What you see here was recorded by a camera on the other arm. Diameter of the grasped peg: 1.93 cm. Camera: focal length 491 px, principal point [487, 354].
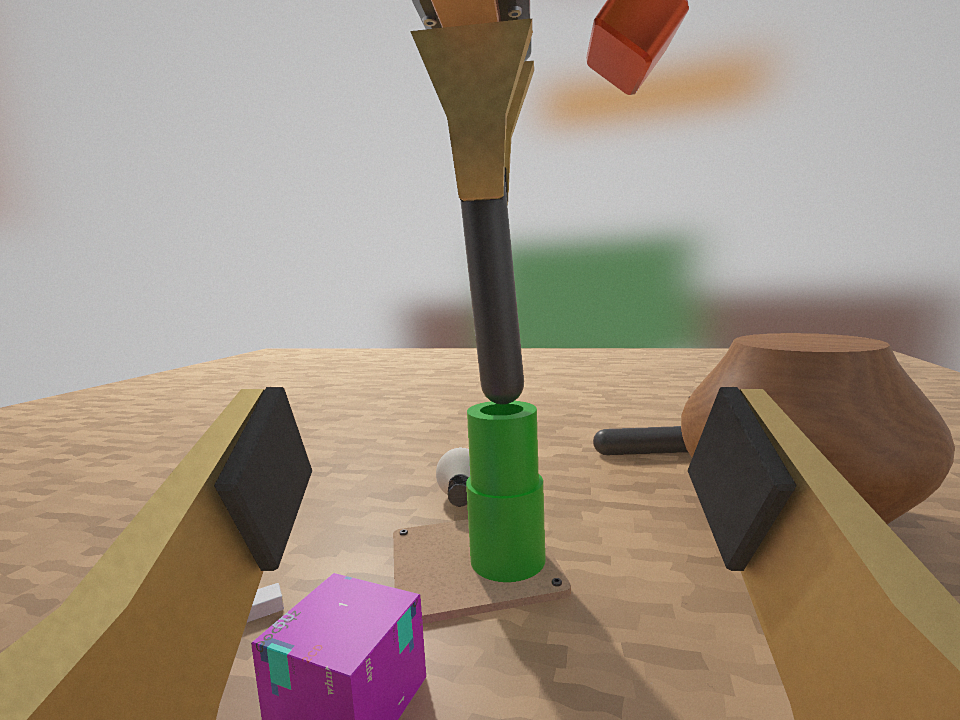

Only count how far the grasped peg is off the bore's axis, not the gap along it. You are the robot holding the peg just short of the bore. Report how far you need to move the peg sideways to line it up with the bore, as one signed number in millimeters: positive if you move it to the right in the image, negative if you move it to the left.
-1.3 mm
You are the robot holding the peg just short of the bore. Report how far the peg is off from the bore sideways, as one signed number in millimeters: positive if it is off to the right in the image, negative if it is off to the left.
+1.3 mm
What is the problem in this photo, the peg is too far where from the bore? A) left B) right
B
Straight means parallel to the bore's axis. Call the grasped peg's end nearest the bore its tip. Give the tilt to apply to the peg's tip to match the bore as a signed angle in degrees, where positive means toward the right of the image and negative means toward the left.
-3°
